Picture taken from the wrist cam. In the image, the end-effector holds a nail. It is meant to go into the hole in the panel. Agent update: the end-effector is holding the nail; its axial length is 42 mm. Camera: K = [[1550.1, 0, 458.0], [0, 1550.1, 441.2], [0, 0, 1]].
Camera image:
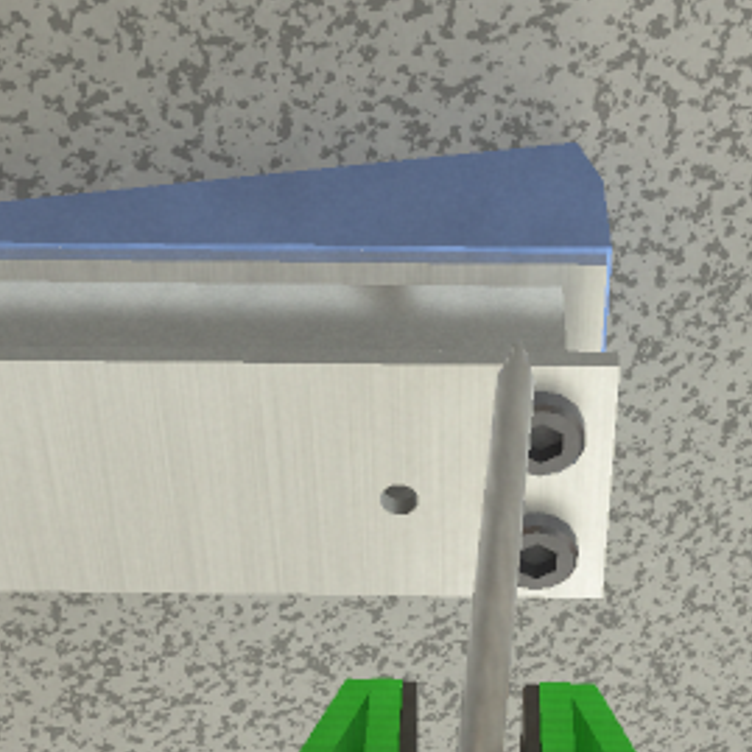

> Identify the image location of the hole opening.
(399, 499)
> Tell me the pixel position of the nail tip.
(519, 341)
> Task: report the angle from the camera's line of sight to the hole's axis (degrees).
38.7
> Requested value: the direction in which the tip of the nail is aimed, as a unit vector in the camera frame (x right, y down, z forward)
[0.09, -0.72, 0.68]
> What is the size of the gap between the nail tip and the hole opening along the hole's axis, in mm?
0.2
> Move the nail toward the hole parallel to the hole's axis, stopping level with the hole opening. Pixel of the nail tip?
(519, 339)
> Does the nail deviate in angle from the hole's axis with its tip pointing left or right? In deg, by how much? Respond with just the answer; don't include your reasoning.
4.2 degrees right
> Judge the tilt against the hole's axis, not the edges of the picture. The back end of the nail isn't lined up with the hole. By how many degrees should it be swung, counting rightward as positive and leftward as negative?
+4.2°
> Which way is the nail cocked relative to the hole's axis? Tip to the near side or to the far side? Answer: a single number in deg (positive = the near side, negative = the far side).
10.3
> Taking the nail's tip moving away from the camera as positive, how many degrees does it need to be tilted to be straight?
10.3°
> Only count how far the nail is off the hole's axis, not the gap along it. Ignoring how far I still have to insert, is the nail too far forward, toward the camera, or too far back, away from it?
It's too far forward.
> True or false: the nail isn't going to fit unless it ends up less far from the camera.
False
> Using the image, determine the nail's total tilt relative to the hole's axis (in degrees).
11.1
